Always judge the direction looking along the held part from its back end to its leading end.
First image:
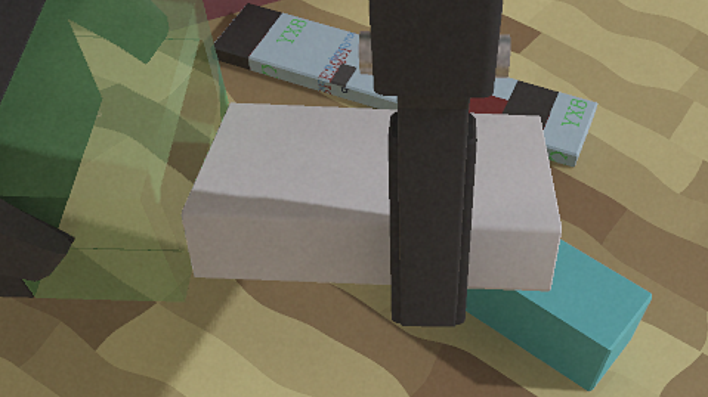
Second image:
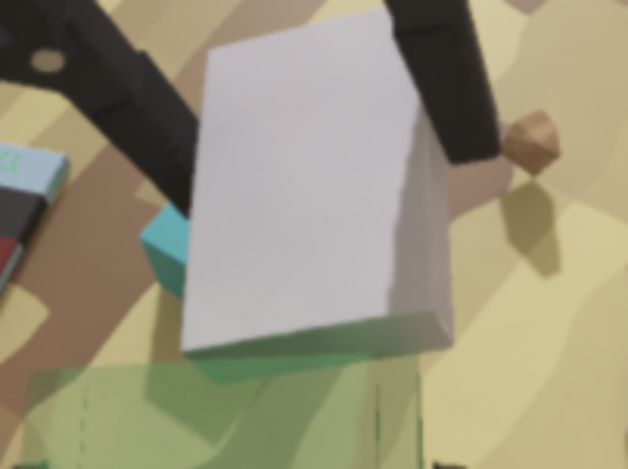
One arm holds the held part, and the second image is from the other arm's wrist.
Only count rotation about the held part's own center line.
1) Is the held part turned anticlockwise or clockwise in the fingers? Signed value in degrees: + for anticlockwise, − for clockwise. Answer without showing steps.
0
